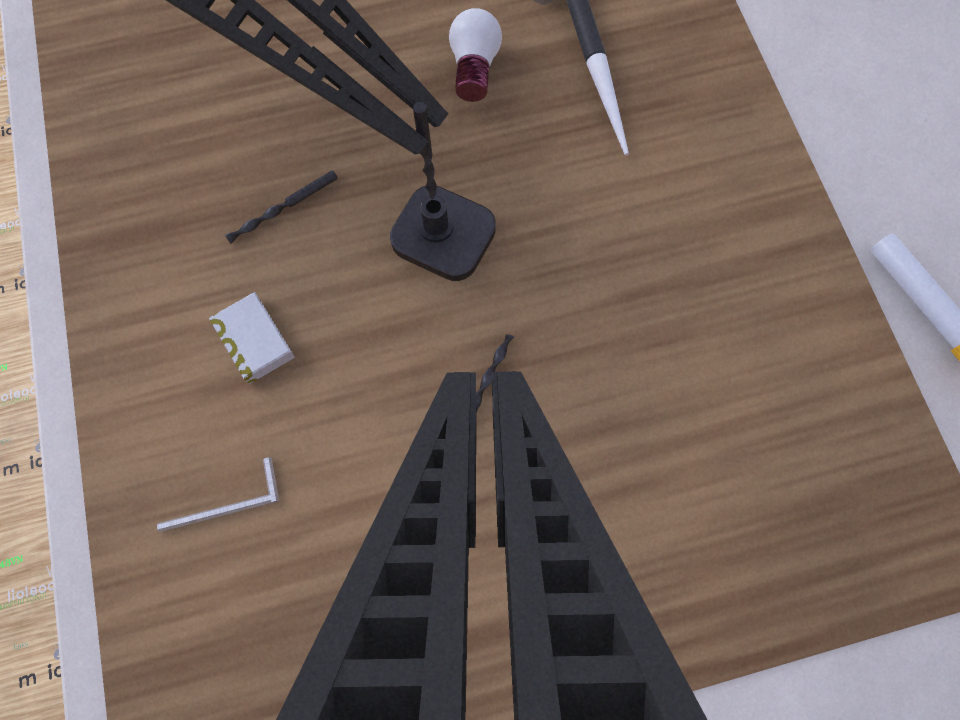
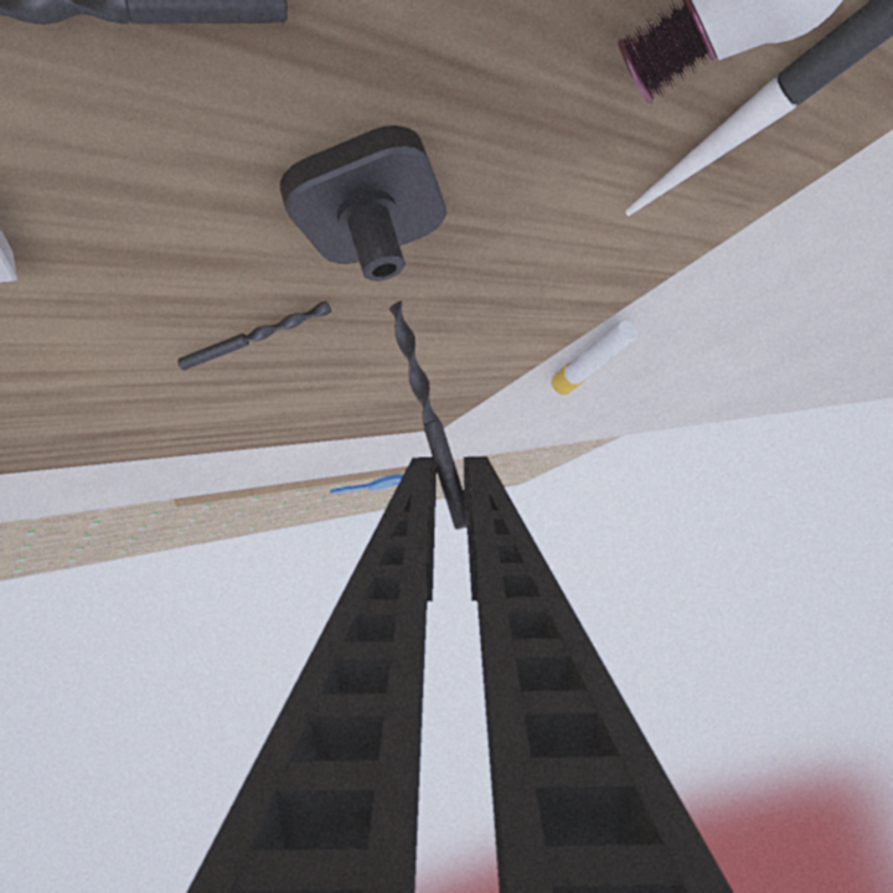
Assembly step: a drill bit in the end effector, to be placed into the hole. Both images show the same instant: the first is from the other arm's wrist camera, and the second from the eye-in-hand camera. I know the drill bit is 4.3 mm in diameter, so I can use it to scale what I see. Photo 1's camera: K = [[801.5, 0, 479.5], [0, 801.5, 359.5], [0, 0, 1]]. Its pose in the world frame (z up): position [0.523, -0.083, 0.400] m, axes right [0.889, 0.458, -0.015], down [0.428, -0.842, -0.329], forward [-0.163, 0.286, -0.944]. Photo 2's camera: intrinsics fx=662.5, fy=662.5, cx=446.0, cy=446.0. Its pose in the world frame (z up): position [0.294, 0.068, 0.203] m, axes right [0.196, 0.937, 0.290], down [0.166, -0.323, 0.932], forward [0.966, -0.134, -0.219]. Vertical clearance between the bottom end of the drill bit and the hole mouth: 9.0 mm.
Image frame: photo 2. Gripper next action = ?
It's lined up and straight, so guide it straight in.
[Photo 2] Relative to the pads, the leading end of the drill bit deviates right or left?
Left
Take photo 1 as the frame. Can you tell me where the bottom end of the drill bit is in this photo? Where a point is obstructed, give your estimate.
(431, 194)
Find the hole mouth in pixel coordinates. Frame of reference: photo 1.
(433, 206)
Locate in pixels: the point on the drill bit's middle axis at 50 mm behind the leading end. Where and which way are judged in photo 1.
(420, 111)
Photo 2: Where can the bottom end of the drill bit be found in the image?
(395, 305)
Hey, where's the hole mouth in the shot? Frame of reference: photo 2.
(384, 270)
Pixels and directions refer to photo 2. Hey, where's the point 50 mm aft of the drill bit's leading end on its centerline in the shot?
(461, 516)
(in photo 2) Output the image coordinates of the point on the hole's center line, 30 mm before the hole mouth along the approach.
(421, 390)
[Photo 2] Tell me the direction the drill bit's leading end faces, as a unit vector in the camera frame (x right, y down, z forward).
[-0.29, -0.93, 0.22]
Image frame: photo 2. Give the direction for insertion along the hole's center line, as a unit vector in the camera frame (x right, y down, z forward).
[-0.29, -0.93, 0.22]
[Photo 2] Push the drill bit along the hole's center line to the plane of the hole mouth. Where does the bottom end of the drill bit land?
(384, 270)
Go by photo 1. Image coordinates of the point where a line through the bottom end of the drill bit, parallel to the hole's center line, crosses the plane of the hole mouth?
(433, 206)
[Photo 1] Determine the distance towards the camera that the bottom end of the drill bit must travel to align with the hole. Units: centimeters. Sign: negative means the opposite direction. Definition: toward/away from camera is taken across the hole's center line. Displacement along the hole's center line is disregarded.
0.00
